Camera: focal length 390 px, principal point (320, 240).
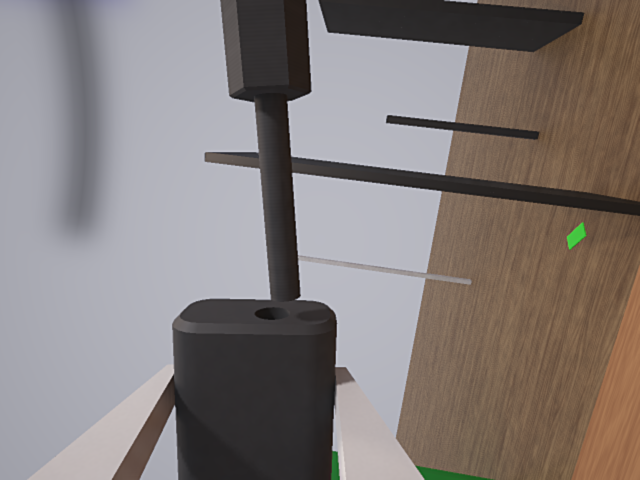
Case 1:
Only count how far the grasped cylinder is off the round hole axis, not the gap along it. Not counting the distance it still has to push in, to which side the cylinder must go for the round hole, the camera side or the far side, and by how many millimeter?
To the far side, 3.5 mm.

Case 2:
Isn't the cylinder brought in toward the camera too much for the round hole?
Yes

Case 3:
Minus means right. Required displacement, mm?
2.8 mm

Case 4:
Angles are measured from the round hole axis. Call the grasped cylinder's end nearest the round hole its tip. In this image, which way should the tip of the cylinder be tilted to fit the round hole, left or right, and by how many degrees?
Left, 5 degrees

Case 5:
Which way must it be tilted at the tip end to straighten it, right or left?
left
